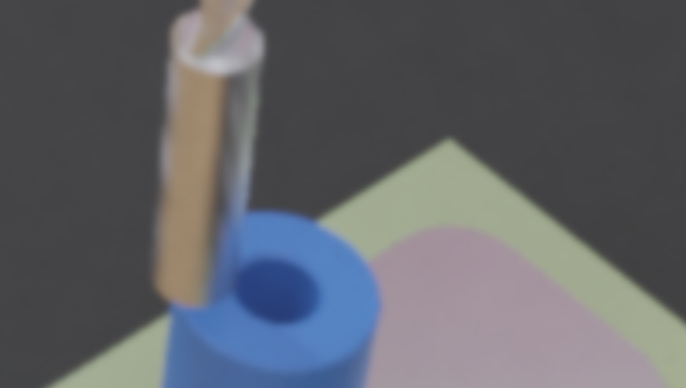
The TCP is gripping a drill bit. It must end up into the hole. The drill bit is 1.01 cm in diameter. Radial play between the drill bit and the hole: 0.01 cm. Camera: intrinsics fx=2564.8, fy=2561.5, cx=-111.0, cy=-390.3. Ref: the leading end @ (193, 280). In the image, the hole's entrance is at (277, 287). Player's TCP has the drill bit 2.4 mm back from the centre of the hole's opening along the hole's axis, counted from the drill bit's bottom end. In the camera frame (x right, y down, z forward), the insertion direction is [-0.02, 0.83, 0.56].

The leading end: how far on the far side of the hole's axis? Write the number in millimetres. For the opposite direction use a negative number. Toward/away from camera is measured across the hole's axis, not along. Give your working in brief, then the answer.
Leading end at (193, 280), hole at (277, 287)
Gap along the axis ≈ 2.4 mm
Pushed straight in, it lands at (191, 293)
Its miss has a component of 21.7 px to the near side
Scale that way ≈ 6.38 px/mm
Offset = 21.7 / 6.38 = 3.4 mm
So: -3.4

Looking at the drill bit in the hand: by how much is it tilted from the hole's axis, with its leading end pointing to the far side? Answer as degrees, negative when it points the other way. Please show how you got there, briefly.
If it were straight, the drill bit would be seen about 42° from end-on
It's seen about 42° from end-on
Its top leans 42 - 42 = 0°
So: 0
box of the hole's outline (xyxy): [234, 254, 321, 321]
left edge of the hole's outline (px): (234, 279)
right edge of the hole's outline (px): (321, 295)
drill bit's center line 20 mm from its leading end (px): (205, 161)
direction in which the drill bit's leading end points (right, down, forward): [0.00, 0.83, 0.56]
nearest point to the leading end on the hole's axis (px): (280, 274)
